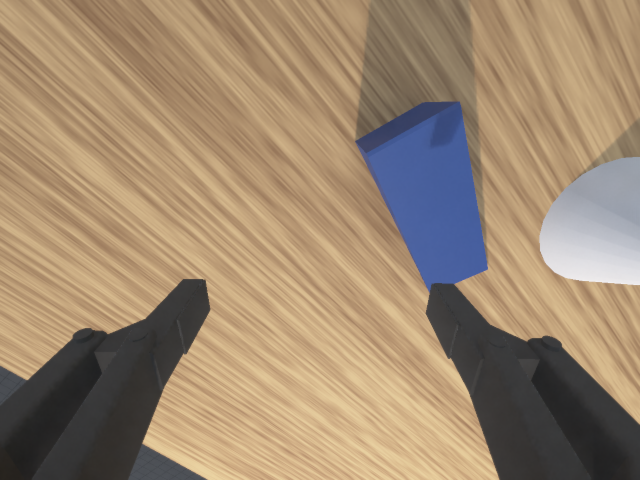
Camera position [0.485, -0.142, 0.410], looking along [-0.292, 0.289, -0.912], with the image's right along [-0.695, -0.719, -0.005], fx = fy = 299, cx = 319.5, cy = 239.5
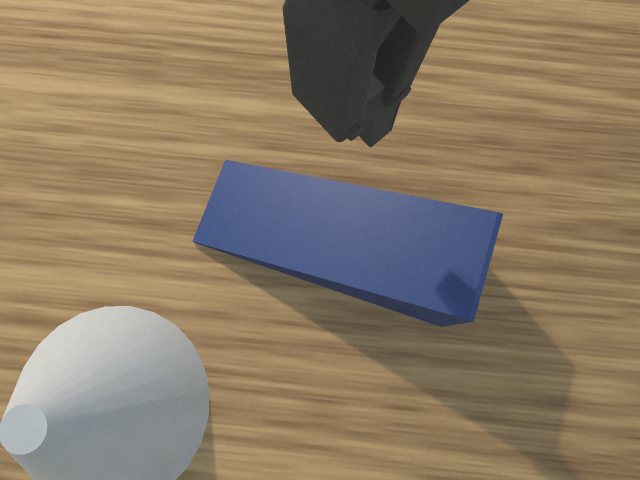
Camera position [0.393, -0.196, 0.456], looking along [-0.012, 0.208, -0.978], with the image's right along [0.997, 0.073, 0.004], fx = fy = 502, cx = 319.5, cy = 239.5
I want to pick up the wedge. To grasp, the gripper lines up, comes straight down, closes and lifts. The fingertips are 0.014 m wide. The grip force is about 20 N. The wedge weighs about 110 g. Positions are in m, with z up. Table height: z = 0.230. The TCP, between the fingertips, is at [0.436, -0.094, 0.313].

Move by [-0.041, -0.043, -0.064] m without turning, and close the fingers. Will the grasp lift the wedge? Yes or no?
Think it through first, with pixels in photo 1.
Open fingertips: [346, 231] and [494, 233]
Their height above the table: 0.019 m
Way in: clear.
The fingers overlap it by 0.011 m from their tips.
They meet a corner or a slope.
That's too steep for friction to hold.
Answer: No
